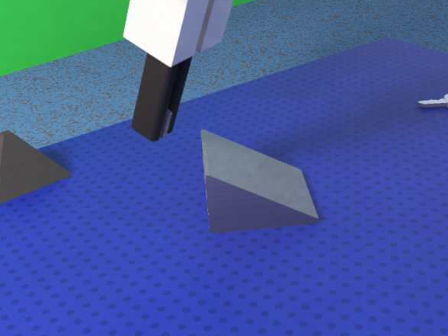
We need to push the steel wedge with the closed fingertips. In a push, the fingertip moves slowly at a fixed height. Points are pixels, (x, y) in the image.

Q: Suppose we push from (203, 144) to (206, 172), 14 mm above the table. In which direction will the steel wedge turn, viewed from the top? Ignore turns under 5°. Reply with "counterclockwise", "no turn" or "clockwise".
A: counterclockwise
